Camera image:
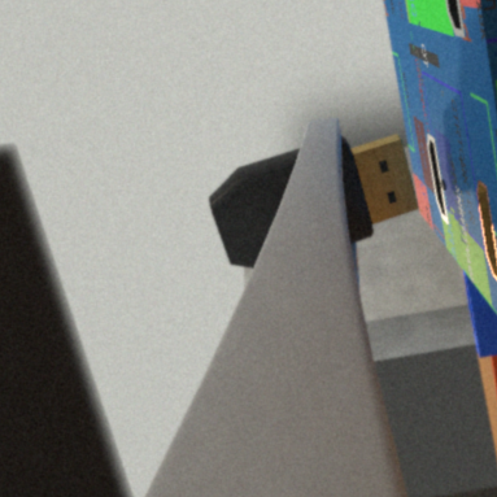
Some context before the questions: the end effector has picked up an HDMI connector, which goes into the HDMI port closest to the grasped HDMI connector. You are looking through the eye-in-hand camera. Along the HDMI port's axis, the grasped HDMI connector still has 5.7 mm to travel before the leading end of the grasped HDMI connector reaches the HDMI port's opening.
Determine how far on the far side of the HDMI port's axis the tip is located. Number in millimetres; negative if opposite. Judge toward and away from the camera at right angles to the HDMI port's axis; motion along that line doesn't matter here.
-4

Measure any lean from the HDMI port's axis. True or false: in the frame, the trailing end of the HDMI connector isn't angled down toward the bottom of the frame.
False

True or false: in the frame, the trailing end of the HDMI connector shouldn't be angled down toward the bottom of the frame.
True

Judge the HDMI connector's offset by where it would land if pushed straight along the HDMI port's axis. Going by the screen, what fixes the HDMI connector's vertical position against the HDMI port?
Bring it lower

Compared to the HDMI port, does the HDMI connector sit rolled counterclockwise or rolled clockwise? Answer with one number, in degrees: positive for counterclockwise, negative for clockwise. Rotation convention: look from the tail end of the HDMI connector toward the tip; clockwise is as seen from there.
-8.0

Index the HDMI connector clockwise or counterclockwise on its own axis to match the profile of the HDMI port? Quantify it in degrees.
8.0° counterclockwise

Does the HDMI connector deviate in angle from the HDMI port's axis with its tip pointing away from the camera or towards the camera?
Towards

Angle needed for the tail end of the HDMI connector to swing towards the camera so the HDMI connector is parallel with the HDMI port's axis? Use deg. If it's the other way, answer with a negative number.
1.6
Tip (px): (407,169)
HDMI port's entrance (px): (436,177)
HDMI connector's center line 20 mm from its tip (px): (299,205)
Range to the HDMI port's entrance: 14.1 cm
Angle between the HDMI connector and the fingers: 77.8°
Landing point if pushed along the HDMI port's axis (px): (438,162)
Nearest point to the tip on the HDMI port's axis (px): (407,184)
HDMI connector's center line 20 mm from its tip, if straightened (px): (296,195)
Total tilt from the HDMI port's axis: 5.3°
